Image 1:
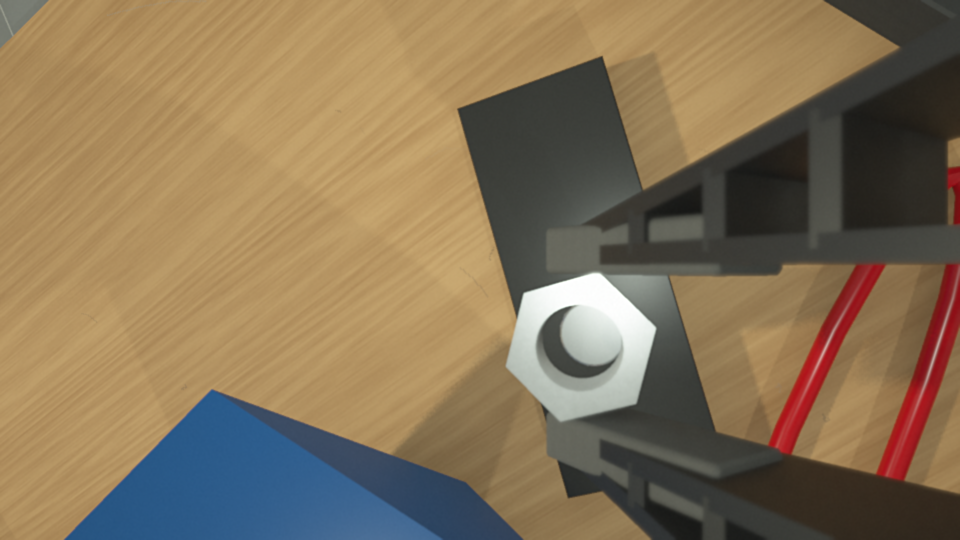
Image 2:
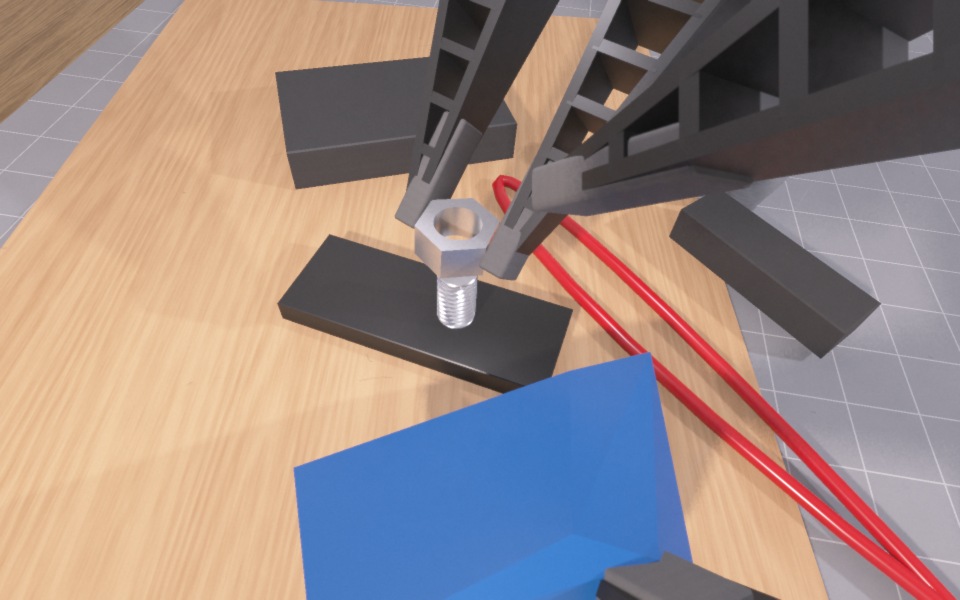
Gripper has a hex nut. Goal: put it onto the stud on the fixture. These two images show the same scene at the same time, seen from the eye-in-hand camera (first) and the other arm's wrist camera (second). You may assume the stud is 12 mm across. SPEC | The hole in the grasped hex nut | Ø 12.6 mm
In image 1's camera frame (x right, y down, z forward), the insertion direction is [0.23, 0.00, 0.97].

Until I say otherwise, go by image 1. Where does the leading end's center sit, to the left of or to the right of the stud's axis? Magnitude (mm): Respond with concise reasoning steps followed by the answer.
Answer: Leading end at [581, 339], stud at [593, 333]
Gap along the axis ≈ 9.0 mm
Pushed straight on, it lands at [585, 333]
Its miss has a component of 7.4 px to the left
Scale that way ≈ 5.79 px/mm
Offset = 7.4 / 5.79 = 1.3 mm
So: left, 1.3 mm
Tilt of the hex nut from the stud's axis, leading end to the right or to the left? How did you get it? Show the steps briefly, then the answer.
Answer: Leading end at [581, 339]
10 mm back along its center line: [579, 347]
If it were straight, that would be at [575, 347]
The difference has a component of 3.4 px to the right
At about 6.98 px/mm, that's 3.4 / 6.98 = 0.5 mm
Its back end leans asin(0.5 / 10) = 3° that way, so its leading end points to the left
So: left
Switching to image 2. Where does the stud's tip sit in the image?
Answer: [457, 270]
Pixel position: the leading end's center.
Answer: [455, 251]
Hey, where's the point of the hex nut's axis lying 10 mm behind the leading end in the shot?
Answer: [457, 223]
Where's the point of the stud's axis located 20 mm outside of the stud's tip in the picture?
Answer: [459, 219]
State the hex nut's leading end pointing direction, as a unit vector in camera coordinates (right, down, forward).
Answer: [-0.08, 0.65, 0.76]
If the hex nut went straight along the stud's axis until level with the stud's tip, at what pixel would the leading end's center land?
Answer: [455, 273]
